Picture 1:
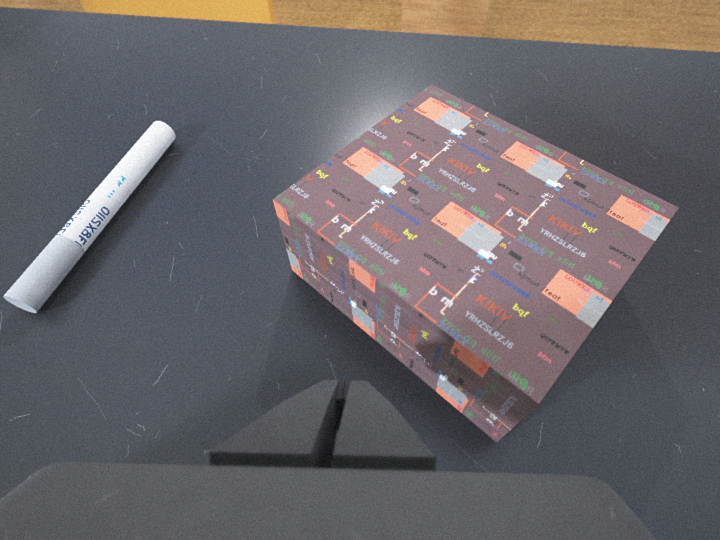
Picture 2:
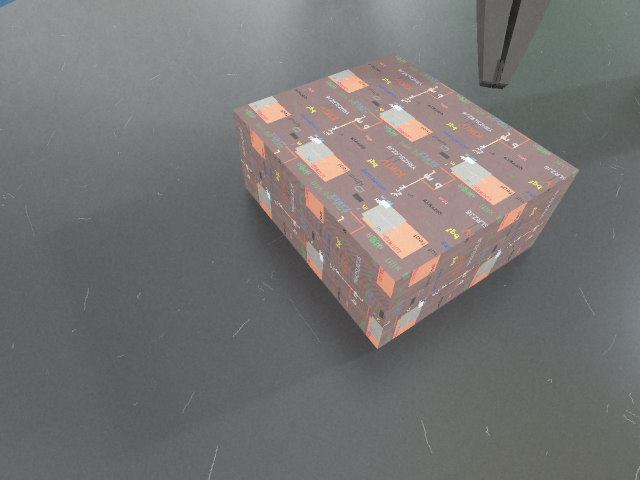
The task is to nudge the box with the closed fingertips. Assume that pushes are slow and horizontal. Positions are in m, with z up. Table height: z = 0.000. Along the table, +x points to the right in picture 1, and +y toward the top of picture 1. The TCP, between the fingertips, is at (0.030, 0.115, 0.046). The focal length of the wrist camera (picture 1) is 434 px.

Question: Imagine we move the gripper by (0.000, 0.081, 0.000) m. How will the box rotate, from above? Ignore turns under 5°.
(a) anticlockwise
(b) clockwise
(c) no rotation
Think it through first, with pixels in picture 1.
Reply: The push goes from (345, 396) to (347, 220).
In picture 1, it goes mostly up.
The center of mass is at (460, 242). Projected to the push's height, it's at (467, 219).
The push's line passes left of the center of mass.
Pushing up, left of the center of mass, turns it clockwise.
Answer: b
